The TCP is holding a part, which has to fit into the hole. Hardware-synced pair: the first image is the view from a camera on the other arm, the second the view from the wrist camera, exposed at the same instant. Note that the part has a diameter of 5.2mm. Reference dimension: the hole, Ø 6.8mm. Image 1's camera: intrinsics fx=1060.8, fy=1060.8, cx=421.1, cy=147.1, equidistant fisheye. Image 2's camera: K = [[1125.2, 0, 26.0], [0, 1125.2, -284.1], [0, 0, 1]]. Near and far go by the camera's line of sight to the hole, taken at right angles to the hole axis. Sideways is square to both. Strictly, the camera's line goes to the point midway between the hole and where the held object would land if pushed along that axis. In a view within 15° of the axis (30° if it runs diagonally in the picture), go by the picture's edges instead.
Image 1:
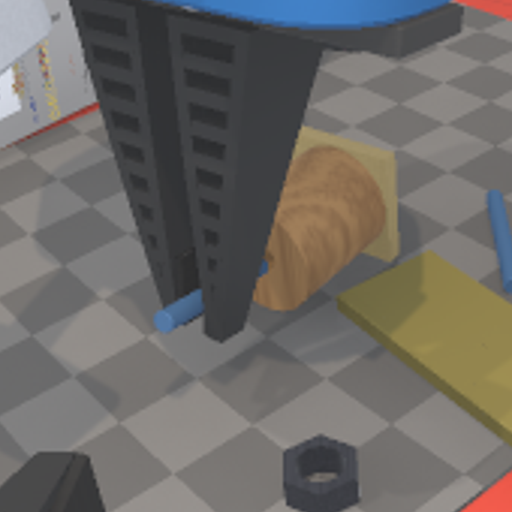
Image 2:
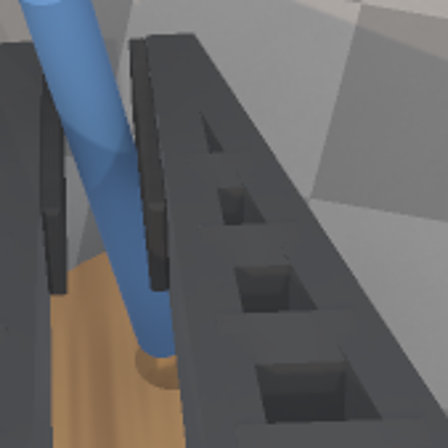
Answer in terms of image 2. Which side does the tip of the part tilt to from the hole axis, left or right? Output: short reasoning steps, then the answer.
Tip at (163, 331)
30 mm back along its center line: (95, 122)
If it were straight, that would be at (156, 40)
The difference has a component of 60.0 px left
At about 11.84 px/mm, that's 60.0 / 11.84 = 5.1 mm
Its tail end leans asin(5.1 / 30) = 10° that way, so its tip points right
Answer: Right
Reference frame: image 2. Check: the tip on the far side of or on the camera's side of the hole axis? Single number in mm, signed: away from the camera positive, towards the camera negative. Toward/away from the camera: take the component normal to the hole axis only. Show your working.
Image 2: tip at (163, 331), hole at (170, 361)
Image 1: tip at (260, 265), hole at (264, 257)
Let g be the gap along the axis, d the offset away from image 2's camera, and s the offset to the right in image 2
s ≈ -0.7 mm
In image 2 it looks 2.4 mm out along the axis: 0.74 g + 0.67 d = 2.4
In image 1 it looks 0.8 mm across the axis (down is positive): 0.64 d - 0.77 s = 0.8
Solving: g = 2.9 mm, d = 0.4 mm
Answer: 0.4
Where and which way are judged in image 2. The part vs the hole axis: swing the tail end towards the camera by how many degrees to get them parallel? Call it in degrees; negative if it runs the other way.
-19
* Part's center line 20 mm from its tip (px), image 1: (221, 288)
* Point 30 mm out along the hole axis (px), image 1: (188, 318)
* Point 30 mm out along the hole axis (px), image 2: (164, 72)
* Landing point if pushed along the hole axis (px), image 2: (163, 357)
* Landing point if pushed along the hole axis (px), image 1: (266, 260)
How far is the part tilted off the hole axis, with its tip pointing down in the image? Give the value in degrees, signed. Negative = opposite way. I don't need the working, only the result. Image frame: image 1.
4
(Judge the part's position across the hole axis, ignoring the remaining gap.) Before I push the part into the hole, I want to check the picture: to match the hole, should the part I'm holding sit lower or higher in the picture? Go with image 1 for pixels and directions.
higher
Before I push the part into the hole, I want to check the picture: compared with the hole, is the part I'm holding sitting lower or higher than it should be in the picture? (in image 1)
lower
